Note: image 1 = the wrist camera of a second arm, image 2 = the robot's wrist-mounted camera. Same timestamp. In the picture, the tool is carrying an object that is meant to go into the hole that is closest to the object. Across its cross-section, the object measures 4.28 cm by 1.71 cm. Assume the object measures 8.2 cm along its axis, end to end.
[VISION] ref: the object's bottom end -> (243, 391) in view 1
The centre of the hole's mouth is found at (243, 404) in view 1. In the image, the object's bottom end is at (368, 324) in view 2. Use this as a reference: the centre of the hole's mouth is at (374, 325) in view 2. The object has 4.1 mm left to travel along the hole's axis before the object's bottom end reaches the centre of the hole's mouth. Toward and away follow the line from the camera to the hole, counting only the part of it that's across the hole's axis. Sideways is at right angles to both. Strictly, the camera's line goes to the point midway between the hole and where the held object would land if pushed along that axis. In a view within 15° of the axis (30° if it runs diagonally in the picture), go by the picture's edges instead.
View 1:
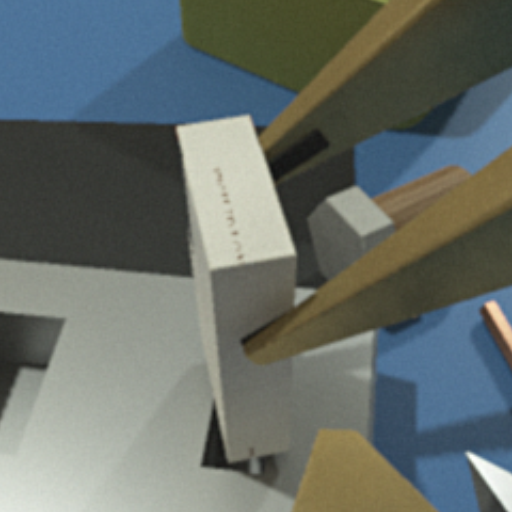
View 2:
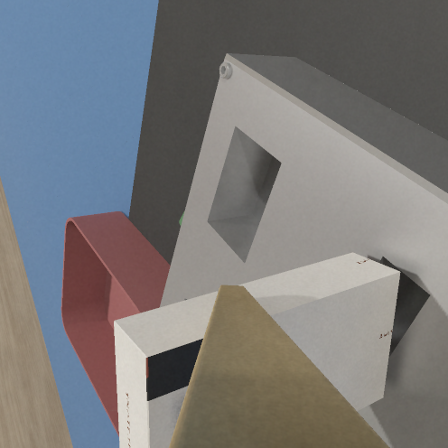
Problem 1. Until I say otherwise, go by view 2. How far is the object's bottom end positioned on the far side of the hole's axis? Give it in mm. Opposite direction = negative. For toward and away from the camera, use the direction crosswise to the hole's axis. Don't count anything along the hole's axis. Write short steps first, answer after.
View 2: tip at (368, 324), hole at (374, 325)
View 1: tip at (243, 391), hole at (243, 404)
Let g be the gap along the axis, d the offset away from view 2's camera, and s the offset downward in view 2
s ≈ -1.0 mm
In view 2 it looks 1.6 mm out along the axis: 0.67 g + 0.75 d = 1.6
In view 1 it looks 3.7 mm out along the axis: 0.54 g - 0.66 d - 0.52 s = 3.7
Solving: g = 4.1 mm, d = -1.5 mm
Final answer: -1.5
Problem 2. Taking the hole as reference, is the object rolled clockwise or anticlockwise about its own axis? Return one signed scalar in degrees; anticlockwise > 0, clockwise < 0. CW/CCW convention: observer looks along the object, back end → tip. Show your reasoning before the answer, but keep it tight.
Across its tip, its midline runs from (361, 382) to (376, 261)
Matched to the hole, that would run from (344, 367) to (396, 274)
So it's rolled about 20° anticlockwise
Final answer: 20
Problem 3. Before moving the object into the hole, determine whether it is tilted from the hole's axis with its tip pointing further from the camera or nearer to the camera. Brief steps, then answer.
Tip at (368, 324)
50 mm back along its center line: (241, 375)
If it were straight, that would be at (243, 370)
The difference has a component of 4.2 px further from the camera
At about 2.08 px/mm, that's 4.2 / 2.08 = 2.0 mm
Its back end leans asin(2.0 / 50) = 2° that way, so its tip points nearer to the camera
Final answer: nearer
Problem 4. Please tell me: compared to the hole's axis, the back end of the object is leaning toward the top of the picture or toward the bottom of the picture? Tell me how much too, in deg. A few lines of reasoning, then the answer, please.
Tip at (368, 324)
50 mm back along its center line: (241, 375)
If it were straight, that would be at (243, 370)
The difference has a component of 3.4 px toward the bottom of the picture
At about 4.06 px/mm, that's 3.4 / 4.06 = 0.8 mm
Its back end leans asin(0.8 / 50) = 1° that way, so its tip points toward the top of the picture
Final answer: down, 1°
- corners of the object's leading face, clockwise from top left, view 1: (201, 338), (256, 328), (289, 450), (228, 463)
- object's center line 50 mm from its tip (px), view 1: (237, 282)
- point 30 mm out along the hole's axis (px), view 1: (240, 342)
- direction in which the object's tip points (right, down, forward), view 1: [0.02, 0.60, 0.80]
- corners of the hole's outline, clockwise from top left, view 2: (382, 256), (430, 295), (367, 390), (330, 349)
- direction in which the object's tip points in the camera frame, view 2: [0.86, -0.15, 0.49]
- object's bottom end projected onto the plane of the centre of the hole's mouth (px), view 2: (376, 321)
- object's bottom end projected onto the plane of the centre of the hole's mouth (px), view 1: (243, 399)
